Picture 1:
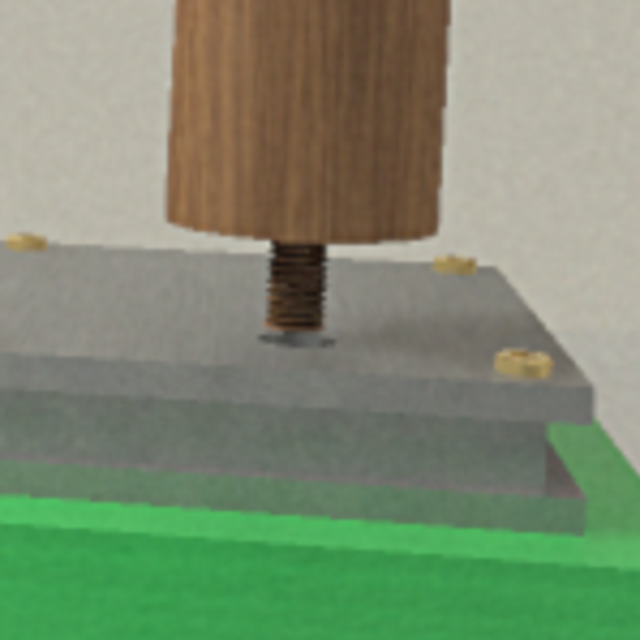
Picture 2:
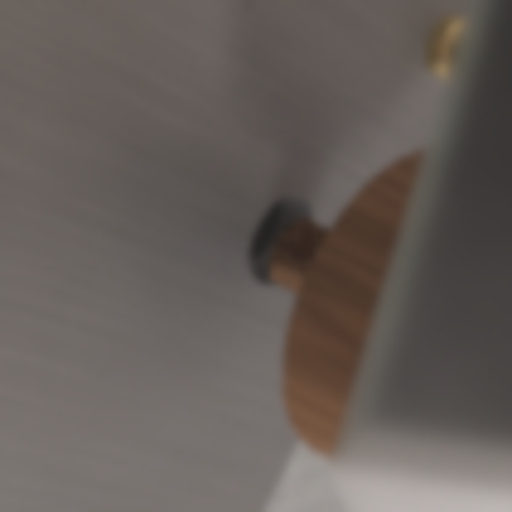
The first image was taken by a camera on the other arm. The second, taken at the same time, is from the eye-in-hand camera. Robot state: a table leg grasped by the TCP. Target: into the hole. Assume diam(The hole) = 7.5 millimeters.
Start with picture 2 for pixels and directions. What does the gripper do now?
It's lined up and straight, so push it straight in.
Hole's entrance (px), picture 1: (297, 340)
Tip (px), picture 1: (294, 327)
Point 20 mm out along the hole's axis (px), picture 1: (308, 136)
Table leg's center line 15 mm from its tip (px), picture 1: (302, 175)
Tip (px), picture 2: (293, 251)
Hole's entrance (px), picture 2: (281, 240)
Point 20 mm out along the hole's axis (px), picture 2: (482, 347)
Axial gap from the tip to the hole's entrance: 1.3 mm
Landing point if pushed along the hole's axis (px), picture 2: (281, 245)
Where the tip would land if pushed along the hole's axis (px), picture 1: (293, 340)

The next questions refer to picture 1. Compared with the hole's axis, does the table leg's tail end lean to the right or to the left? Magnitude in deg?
0°
